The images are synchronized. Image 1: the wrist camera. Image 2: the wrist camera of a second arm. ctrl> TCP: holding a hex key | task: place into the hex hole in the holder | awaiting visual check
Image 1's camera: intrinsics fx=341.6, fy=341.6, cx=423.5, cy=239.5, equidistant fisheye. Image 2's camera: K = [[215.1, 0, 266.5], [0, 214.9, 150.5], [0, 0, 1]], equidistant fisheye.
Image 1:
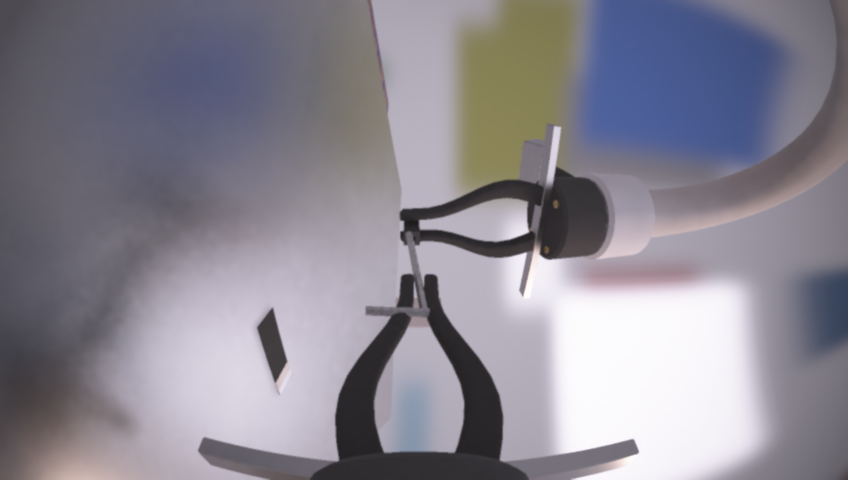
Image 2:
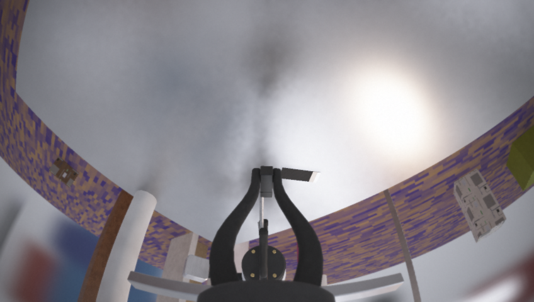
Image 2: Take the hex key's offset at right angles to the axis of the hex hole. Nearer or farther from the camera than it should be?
farther
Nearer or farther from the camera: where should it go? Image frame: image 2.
nearer
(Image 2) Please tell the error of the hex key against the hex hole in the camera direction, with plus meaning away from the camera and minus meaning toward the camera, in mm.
+1.7 mm
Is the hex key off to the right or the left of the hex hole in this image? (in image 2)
The left
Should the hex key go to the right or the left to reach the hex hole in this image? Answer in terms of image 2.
The right
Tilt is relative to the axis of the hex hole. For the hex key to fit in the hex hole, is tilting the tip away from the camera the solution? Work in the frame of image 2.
No
